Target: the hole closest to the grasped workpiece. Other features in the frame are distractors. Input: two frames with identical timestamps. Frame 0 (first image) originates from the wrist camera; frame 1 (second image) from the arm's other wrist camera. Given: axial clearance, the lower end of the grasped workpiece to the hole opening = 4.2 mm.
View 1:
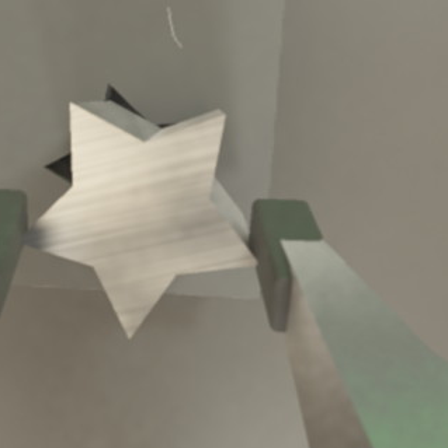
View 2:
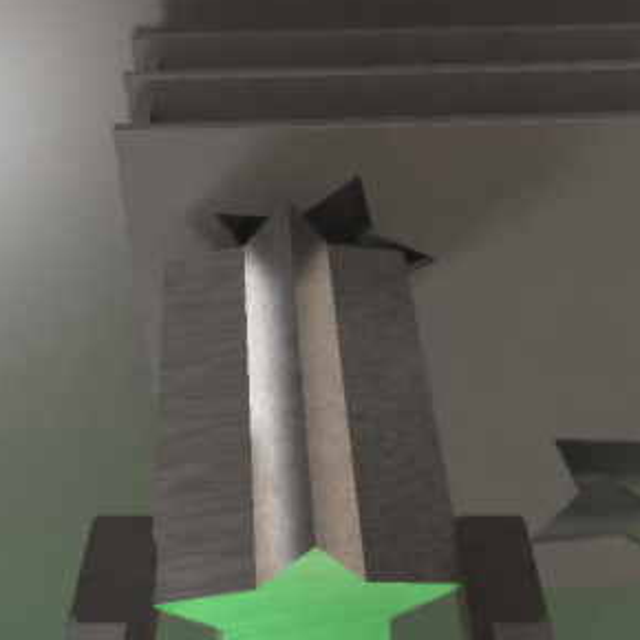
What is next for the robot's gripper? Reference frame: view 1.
Tilt the grasped workpiece's rear end 6.3° toward the bottom of the picture, pivoting on its leading end. Turn it 16.3° clockwise, as seen from its rear end. Move the grasped workpiece 6.2 mm left and 0.9 mm toward the top of the picture. Then guide it straight in.

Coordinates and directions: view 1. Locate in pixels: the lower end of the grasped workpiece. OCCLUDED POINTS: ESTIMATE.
(158, 178)

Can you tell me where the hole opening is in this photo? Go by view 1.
(133, 171)

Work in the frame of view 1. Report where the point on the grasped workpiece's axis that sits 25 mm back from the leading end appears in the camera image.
(151, 191)

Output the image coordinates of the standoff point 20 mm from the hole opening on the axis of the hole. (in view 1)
(128, 189)

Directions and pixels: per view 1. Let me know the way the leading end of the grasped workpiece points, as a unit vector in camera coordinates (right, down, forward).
[0.10, -0.13, 0.99]

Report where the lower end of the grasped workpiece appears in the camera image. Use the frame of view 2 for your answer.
(284, 279)

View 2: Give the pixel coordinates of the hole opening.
(317, 264)

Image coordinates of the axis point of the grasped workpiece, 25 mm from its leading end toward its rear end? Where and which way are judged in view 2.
(293, 406)

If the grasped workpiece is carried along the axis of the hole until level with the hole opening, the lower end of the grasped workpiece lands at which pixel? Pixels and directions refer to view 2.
(283, 262)

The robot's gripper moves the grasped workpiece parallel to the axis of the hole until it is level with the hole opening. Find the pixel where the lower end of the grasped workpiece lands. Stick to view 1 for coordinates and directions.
(158, 175)

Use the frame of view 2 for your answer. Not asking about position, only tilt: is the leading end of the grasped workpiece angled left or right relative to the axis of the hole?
left

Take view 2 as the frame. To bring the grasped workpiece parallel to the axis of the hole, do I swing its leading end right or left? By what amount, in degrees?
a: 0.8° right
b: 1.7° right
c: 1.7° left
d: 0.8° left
b
